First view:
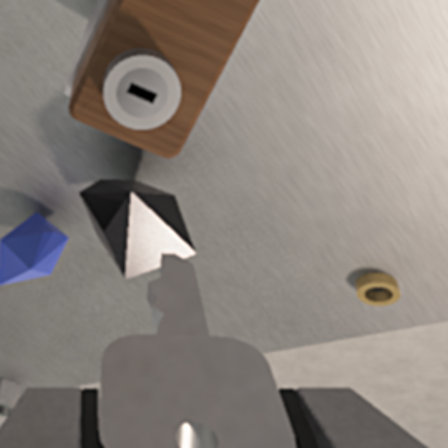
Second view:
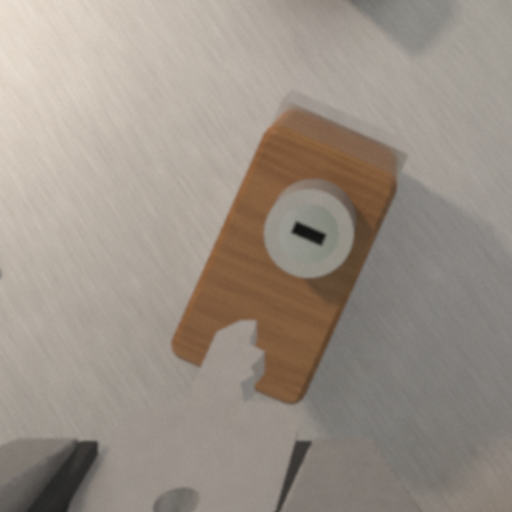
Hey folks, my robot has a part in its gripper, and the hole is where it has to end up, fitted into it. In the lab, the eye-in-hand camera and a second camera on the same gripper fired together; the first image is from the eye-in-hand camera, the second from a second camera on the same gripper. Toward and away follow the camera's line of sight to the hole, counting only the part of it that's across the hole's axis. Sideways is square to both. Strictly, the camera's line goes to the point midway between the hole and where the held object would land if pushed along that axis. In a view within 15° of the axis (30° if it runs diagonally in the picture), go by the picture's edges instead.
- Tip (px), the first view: (167, 260)
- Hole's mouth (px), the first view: (142, 93)
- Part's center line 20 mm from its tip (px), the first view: (180, 348)
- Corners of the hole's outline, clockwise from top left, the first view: (131, 82), (157, 93), (152, 104), (126, 92)
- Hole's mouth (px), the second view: (308, 233)
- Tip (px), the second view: (248, 329)
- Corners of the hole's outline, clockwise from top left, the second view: (296, 220), (327, 234), (321, 246), (290, 232)
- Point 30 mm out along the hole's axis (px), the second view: (287, 289)
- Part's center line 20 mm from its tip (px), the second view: (215, 420)
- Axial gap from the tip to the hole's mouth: 63 mm
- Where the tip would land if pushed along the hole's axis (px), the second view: (307, 197)
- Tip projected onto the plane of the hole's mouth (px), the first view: (142, 123)
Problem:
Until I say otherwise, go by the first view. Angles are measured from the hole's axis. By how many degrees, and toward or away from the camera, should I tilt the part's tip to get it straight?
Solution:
2 degrees, toward the camera.
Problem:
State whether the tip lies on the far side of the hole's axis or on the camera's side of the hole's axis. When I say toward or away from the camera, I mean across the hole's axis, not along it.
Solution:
Far side
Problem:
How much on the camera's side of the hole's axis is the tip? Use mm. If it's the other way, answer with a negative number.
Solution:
-8
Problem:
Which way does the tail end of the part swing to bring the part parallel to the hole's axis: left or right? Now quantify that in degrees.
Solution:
1° right
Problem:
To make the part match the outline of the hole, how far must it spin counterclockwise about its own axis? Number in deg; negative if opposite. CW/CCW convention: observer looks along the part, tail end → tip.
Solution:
-24
